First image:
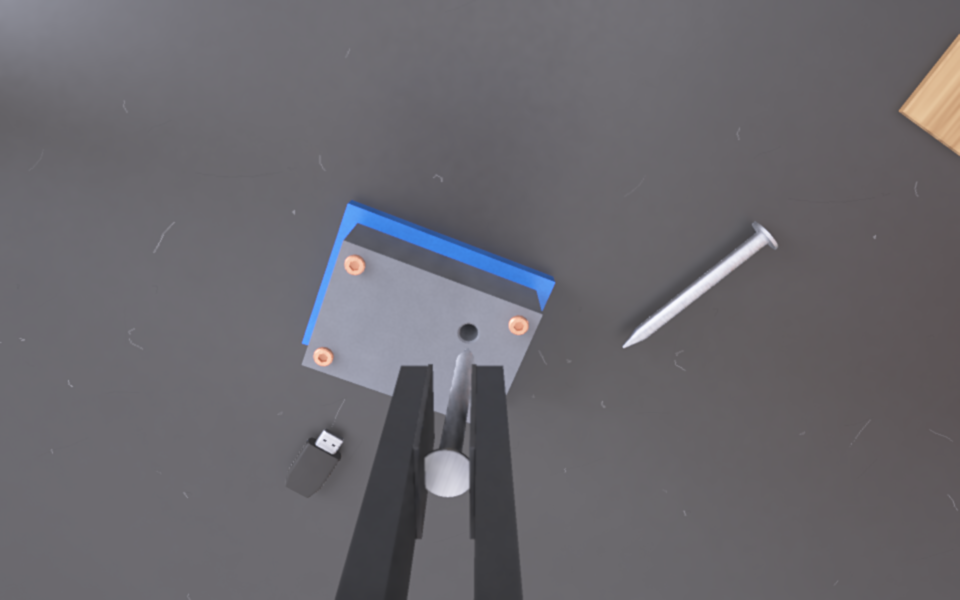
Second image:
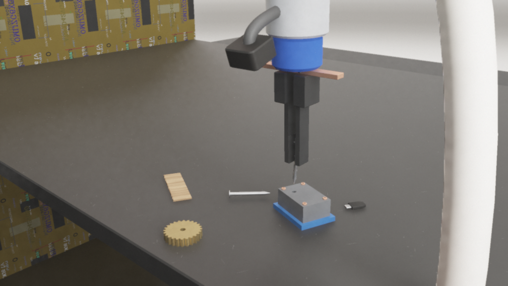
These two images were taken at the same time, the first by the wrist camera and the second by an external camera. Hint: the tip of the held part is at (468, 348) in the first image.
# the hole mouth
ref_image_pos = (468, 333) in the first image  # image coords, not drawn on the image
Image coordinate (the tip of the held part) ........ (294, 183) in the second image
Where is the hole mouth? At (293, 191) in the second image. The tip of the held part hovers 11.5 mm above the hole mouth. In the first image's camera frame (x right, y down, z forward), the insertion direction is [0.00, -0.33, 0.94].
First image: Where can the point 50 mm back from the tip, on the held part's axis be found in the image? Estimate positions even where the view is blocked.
(450, 449)

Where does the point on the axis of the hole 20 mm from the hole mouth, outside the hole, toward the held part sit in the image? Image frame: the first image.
(467, 360)

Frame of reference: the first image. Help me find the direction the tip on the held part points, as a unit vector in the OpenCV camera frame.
[0.06, -0.36, 0.93]

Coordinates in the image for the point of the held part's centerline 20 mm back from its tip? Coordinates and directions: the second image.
(295, 169)

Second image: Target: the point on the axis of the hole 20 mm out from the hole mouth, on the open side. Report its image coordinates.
(294, 177)

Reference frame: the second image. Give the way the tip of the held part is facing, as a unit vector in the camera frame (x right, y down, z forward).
[-0.05, 0.93, 0.36]

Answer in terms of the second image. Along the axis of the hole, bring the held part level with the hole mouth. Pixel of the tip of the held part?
(293, 191)

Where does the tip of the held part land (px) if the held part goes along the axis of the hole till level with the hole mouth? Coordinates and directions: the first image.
(468, 333)

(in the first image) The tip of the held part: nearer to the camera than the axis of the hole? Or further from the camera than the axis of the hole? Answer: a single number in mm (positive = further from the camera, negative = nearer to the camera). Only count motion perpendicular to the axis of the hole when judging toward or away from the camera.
0.1

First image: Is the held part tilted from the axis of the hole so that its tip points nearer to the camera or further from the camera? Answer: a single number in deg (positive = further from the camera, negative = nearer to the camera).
-2

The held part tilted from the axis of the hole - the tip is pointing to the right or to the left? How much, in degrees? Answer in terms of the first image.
right, 3 degrees

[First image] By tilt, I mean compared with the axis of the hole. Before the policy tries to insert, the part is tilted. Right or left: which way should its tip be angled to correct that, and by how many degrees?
Left, 3 degrees
